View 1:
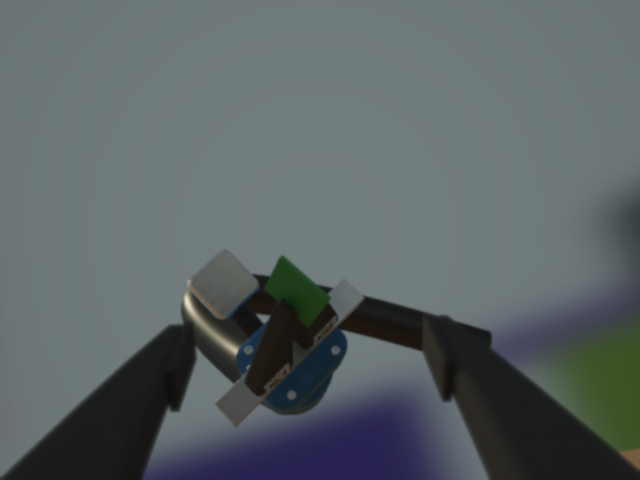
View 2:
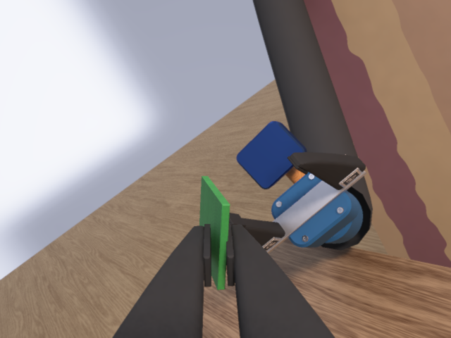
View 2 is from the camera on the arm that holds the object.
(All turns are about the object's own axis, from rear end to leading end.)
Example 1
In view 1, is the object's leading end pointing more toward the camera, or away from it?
toward

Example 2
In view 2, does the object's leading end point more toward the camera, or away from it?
away

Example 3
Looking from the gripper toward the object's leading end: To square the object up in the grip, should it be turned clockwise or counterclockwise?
counterclockwise

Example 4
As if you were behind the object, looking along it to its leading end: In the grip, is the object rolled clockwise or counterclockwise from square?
clockwise

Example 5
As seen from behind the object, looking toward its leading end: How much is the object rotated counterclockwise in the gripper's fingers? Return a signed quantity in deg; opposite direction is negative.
-5
